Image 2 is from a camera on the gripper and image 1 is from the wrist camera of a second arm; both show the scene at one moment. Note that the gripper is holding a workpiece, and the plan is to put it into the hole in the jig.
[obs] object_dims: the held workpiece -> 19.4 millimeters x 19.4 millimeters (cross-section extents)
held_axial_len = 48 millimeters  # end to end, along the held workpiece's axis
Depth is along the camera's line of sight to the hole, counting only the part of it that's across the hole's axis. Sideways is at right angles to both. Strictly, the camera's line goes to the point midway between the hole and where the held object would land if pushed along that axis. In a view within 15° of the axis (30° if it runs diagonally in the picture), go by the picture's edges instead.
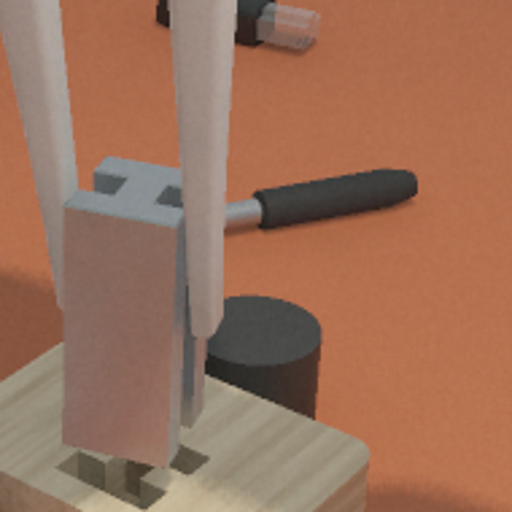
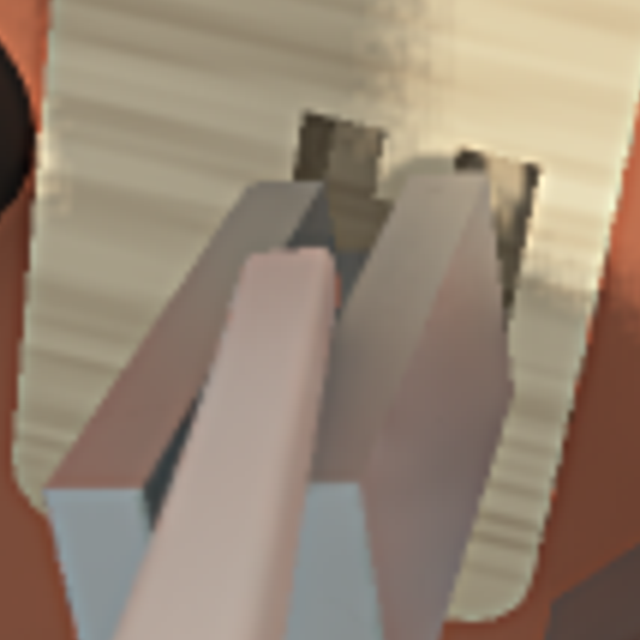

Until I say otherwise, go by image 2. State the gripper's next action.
Roll the workpiece 17° clockwise, as seen from its tail end. Then guide it straight in.
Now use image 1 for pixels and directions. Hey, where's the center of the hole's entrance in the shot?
(133, 463)
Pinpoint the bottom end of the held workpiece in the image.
(133, 428)
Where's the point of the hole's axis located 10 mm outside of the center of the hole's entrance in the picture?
(133, 417)
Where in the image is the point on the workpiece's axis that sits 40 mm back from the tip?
(138, 231)
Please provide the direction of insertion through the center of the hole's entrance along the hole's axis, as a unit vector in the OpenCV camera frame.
[0.02, 0.86, 0.51]
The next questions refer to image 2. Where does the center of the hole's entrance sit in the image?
(402, 247)
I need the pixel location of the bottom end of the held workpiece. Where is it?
(384, 287)
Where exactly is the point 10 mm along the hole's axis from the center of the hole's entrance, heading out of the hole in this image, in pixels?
(378, 300)
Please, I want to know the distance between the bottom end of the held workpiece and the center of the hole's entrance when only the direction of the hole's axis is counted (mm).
7.6 mm
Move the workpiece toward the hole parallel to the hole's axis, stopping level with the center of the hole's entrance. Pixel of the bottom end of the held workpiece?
(402, 247)
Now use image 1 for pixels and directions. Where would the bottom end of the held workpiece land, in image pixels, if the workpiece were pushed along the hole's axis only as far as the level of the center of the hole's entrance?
(132, 463)
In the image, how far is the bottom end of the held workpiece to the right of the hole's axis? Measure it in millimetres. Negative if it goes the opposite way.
0.0
